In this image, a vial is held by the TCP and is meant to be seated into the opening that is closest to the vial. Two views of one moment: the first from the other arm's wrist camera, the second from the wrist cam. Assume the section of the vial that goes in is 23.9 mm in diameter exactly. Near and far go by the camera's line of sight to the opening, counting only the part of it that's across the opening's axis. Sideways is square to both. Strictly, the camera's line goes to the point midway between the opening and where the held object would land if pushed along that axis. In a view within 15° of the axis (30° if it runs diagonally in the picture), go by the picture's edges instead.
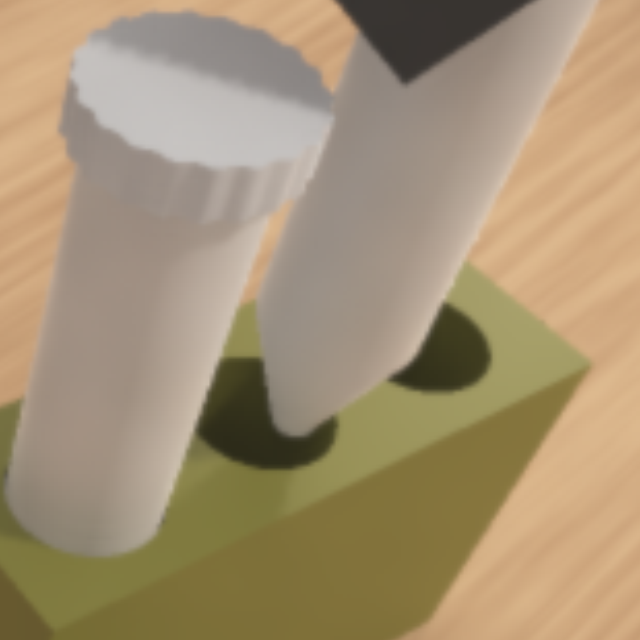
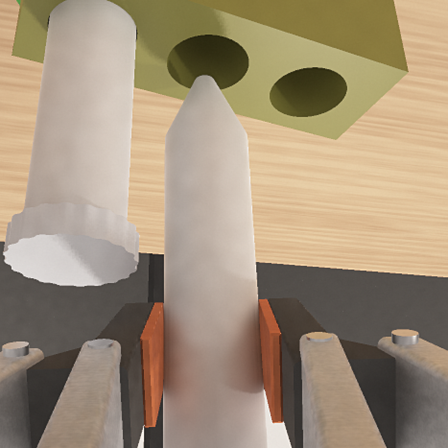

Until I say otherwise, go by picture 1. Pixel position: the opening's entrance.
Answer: (260, 411)
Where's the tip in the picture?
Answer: (291, 422)
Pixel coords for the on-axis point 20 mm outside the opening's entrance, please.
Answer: (298, 317)
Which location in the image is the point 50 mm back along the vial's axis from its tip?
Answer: (411, 152)
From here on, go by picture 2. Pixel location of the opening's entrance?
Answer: (207, 64)
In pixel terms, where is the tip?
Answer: (204, 81)
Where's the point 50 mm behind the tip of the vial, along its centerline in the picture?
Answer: (208, 229)
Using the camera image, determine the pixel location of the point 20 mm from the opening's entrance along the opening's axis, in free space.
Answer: (209, 119)
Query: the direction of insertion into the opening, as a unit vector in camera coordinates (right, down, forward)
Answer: [-0.02, -0.89, 0.45]
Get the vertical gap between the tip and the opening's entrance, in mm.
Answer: 2.0 mm
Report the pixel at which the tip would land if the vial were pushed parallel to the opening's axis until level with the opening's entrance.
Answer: (204, 76)
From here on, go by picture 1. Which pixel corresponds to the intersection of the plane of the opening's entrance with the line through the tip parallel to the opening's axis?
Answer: (287, 430)
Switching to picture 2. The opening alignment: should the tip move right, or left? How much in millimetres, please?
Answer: right, 1.1 mm
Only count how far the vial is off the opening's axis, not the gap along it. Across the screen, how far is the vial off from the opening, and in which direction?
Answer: 1.1 mm to the left
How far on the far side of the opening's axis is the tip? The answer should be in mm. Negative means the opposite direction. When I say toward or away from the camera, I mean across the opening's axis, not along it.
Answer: +5.2
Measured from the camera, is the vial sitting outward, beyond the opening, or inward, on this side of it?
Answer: Outward
